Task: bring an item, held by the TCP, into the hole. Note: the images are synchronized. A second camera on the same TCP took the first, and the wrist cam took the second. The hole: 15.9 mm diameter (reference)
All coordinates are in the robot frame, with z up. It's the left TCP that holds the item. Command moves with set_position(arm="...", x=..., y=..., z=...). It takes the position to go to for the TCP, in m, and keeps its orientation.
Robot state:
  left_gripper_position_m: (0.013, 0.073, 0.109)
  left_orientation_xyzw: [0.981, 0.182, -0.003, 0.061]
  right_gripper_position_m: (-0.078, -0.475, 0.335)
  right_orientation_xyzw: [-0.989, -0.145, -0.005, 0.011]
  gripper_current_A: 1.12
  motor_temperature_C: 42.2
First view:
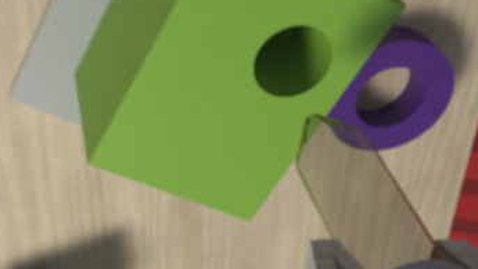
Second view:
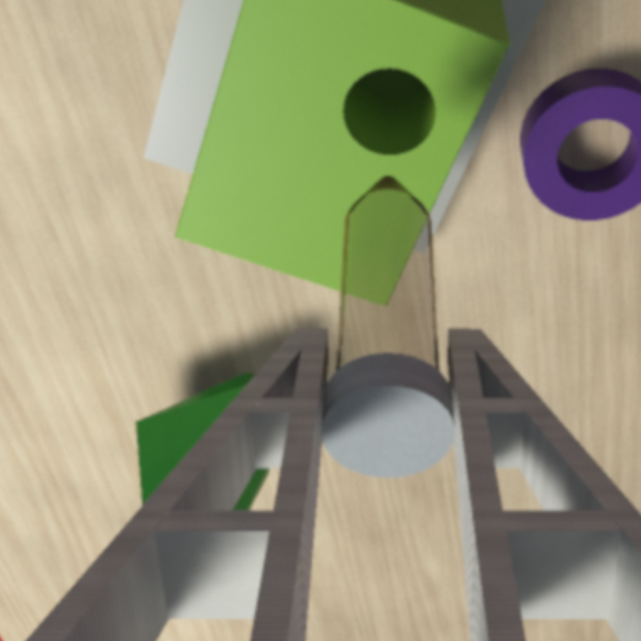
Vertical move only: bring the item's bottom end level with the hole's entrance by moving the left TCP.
set_position(arm="left", x=0.013, y=0.073, z=0.092)
